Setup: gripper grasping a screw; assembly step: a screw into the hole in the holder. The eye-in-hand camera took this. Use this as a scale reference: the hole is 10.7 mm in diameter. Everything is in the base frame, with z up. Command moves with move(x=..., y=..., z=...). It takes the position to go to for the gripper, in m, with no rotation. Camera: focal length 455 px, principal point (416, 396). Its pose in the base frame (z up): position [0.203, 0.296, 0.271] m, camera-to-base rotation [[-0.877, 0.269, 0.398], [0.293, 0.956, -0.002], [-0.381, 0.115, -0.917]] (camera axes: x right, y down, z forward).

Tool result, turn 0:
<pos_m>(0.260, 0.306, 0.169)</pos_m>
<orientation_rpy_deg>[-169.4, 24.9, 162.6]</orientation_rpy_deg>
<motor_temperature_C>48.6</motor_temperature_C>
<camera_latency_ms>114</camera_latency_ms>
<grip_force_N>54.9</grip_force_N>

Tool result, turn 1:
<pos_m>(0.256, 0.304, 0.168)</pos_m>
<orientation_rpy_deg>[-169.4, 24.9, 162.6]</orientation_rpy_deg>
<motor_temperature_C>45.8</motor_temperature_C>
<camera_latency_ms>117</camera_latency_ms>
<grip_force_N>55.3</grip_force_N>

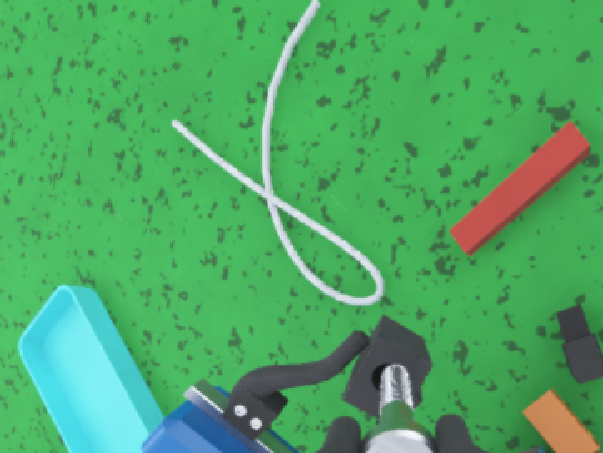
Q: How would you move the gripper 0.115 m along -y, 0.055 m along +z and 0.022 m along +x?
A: move(x=0.278, y=0.189, z=0.223)
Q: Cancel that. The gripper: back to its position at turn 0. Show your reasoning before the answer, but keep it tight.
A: Now at (0.256, 0.304, 0.168)
Move by (0.004, 0.002, 0.001)
x: 0.256 + 0.004 = 0.260
y: 0.304 + 0.002 = 0.306
z: 0.168 + 0.001 = 0.169
So: move(x=0.260, y=0.306, z=0.169)
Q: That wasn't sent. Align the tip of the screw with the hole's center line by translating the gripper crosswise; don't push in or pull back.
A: move(x=0.259, y=0.304, z=0.169)
